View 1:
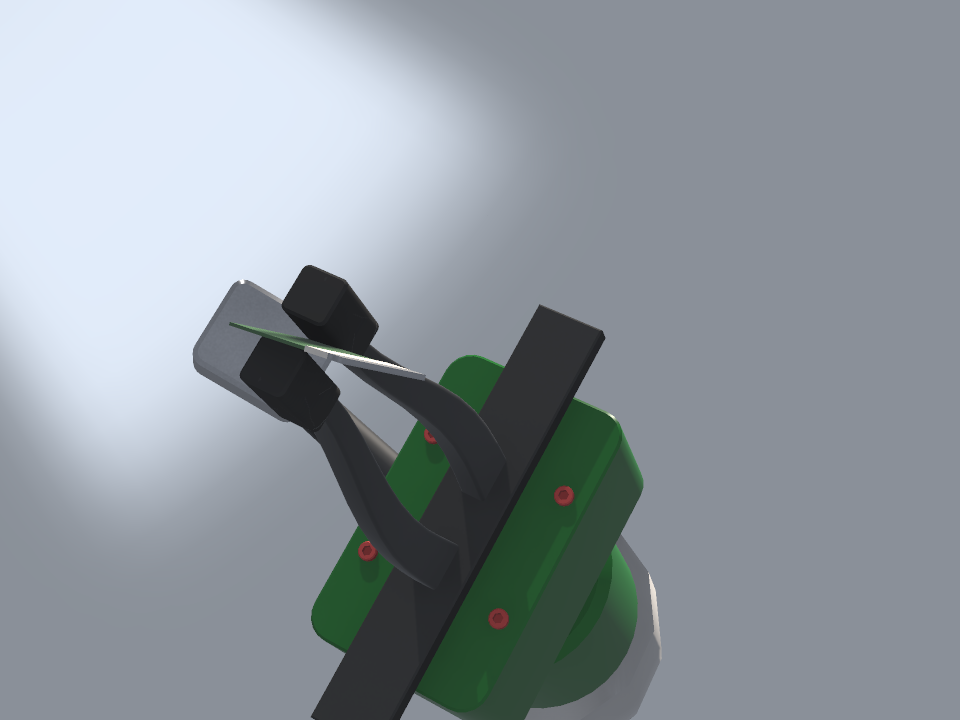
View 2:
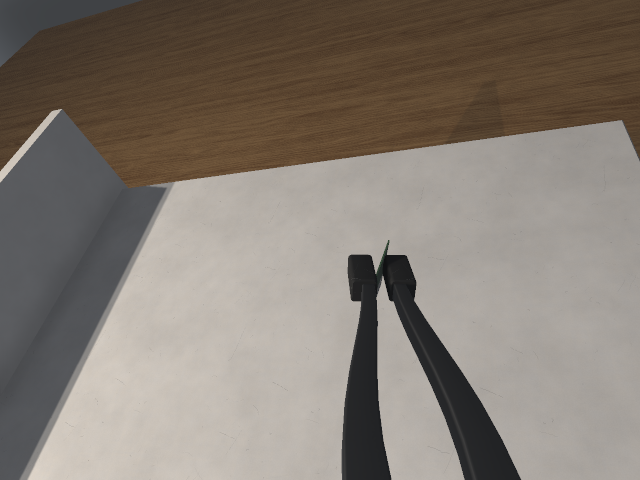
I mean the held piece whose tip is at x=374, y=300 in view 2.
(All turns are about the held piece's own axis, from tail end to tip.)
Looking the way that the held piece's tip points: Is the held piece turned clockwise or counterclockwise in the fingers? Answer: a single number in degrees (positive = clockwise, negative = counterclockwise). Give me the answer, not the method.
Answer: 20.7
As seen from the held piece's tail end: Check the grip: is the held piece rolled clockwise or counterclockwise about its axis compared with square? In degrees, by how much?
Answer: clockwise, 20.7 degrees
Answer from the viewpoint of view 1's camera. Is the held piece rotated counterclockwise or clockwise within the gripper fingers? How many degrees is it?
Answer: counterclockwise, 20.7 degrees
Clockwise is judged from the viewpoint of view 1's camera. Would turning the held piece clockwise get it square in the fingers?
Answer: yes
